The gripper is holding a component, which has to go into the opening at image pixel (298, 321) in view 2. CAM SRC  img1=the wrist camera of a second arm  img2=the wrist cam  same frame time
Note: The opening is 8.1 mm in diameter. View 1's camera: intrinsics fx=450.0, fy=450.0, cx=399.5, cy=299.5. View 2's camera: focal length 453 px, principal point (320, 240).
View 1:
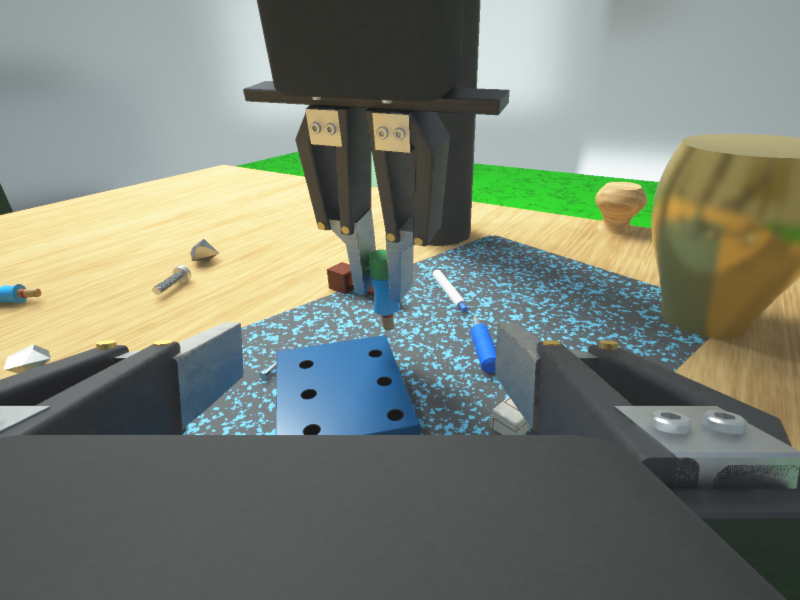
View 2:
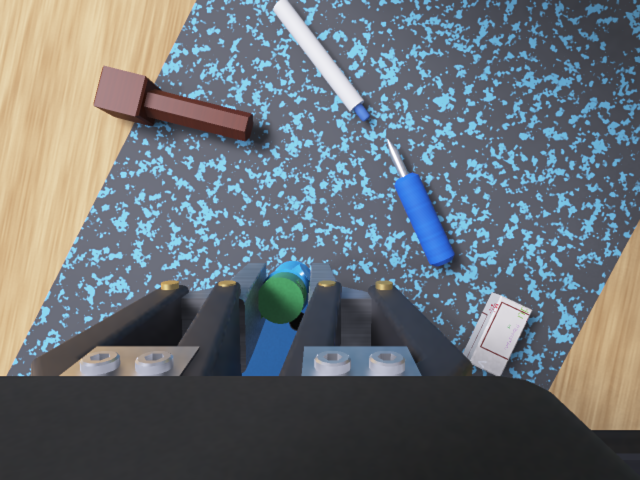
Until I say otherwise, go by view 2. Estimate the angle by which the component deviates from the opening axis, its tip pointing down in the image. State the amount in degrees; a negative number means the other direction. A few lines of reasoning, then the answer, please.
Tip at (297, 275)
50 mm back along its center line: (280, 299)
If it were straight, that would be at (282, 288)
The difference has a component of 11.0 px down in the image
At about 3.15 px/mm, that's 11.0 / 3.15 = 3.5 mm
Its tail end leans asin(3.5 / 50) = 4° that way, so its tip points up in the image
Answer: -4
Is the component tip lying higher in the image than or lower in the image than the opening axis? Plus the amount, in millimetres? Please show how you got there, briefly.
Tip at (297, 275), opening at (298, 321)
Gap along the axis ≈ 6.4 mm
Pushed straight in, it lands at (298, 274)
Its miss has a component of 46.8 px up in the image
Scale that way ≈ 2.26 px/mm
Offset = 46.8 / 2.26 = 20.7 mm
Answer: 20.7 mm higher
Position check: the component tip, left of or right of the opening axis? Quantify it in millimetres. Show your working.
Tip at (297, 275), opening at (298, 321)
Gap along the axis ≈ 6.4 mm
Pushed straight in, it lands at (298, 274)
Its miss has a component of 0.4 px left
Scale that way ≈ 2.26 px/mm
Offset = 0.4 / 2.26 = 0.2 mm
Answer: 0.2 mm left
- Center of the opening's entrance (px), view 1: (375, 353)
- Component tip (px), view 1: (388, 327)
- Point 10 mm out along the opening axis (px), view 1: (374, 339)
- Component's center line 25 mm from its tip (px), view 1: (385, 293)
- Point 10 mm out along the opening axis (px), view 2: (296, 325)
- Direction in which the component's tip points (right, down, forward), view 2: [0.05, -0.07, 1.00]
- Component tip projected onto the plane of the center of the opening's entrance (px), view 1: (389, 335)
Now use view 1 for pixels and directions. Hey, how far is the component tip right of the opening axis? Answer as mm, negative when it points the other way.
9.1
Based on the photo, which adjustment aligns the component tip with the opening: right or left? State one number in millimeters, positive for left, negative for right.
9.1
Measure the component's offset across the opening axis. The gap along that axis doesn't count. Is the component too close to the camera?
No.
